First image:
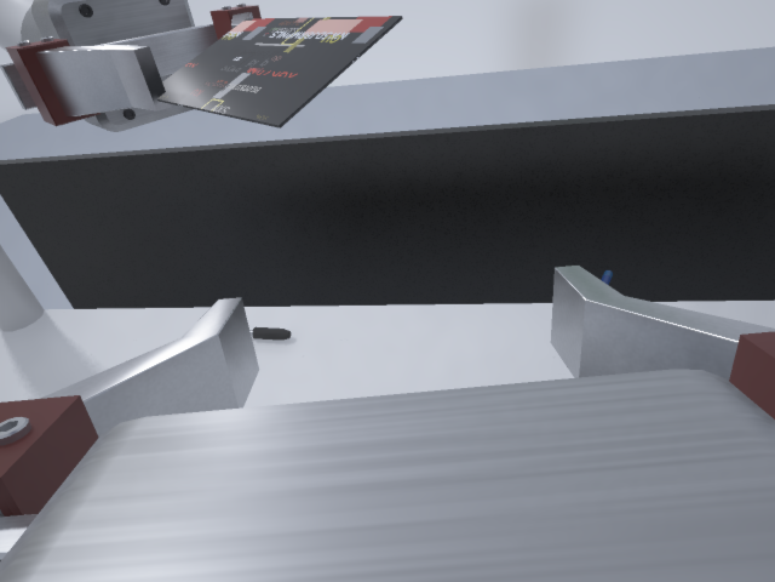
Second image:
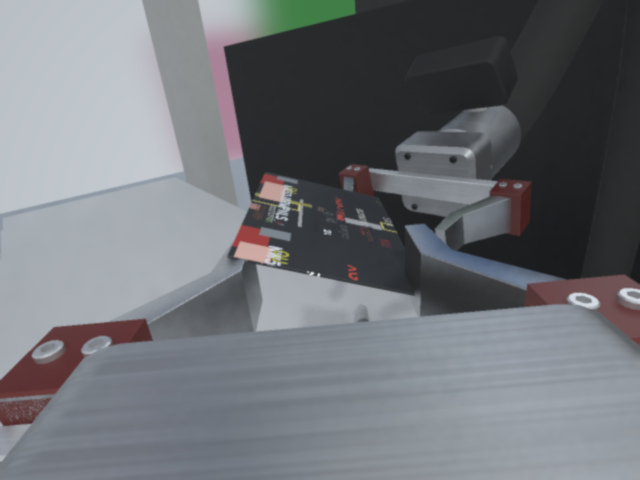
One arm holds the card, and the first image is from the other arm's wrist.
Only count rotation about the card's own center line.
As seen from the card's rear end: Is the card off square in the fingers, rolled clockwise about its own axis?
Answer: Yes

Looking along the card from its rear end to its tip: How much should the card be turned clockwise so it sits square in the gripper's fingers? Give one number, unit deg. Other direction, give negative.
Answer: -19

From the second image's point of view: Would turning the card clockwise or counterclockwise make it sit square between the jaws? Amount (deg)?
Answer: Counterclockwise, 19 degrees

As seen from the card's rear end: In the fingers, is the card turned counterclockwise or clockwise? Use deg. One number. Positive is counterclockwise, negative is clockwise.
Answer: -19
